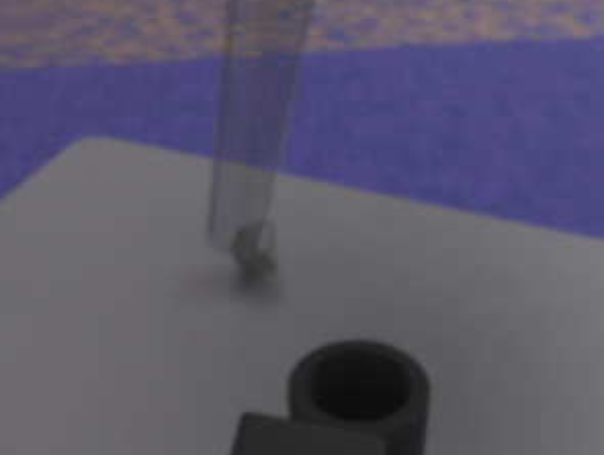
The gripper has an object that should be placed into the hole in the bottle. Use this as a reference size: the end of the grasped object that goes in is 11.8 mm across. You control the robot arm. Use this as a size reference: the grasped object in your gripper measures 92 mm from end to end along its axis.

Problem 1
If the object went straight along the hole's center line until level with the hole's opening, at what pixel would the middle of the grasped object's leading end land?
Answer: (245,367)
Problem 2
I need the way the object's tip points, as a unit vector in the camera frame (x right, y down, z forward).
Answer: [-0.20, 0.79, 0.58]
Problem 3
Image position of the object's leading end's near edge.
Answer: (232,256)
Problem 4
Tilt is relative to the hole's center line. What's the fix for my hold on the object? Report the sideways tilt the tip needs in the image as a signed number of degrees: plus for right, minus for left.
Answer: 12°
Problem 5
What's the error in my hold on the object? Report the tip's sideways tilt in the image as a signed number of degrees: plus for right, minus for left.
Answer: -12°
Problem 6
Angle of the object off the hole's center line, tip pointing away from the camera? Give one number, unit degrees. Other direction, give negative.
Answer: 1
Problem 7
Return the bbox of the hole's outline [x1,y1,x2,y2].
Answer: [306, 350, 411, 422]
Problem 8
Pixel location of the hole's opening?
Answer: (359,384)
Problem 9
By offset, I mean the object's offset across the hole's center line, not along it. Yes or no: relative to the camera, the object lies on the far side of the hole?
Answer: Yes
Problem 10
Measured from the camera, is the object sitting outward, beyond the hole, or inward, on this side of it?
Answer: Outward
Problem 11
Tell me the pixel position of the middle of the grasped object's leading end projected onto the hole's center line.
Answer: (362,255)
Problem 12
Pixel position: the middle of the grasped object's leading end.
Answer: (234,240)
